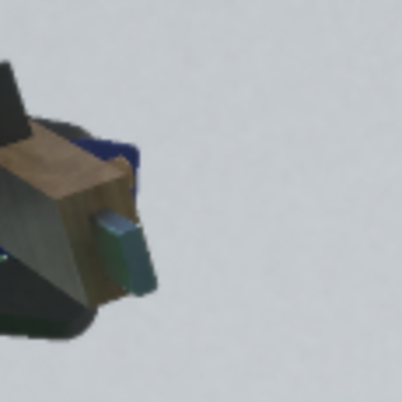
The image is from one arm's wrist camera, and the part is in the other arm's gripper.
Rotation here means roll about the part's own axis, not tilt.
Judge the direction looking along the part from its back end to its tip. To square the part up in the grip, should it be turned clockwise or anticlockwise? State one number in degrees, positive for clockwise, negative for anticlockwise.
-26
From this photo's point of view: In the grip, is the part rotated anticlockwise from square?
yes
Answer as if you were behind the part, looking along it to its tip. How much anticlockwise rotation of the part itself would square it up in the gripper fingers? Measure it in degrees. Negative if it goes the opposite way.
26
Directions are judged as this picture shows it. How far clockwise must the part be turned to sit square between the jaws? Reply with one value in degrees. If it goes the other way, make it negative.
26
